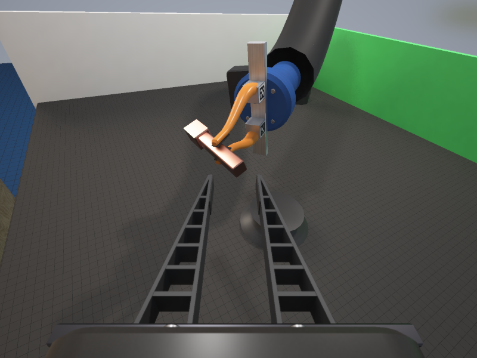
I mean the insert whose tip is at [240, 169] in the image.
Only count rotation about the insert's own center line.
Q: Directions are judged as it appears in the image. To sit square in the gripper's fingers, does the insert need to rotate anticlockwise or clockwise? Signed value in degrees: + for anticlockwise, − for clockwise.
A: -15

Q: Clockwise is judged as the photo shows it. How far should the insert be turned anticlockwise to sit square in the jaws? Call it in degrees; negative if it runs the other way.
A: -15

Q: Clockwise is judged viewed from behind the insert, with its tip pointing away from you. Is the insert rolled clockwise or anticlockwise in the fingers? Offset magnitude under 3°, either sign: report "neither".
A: clockwise
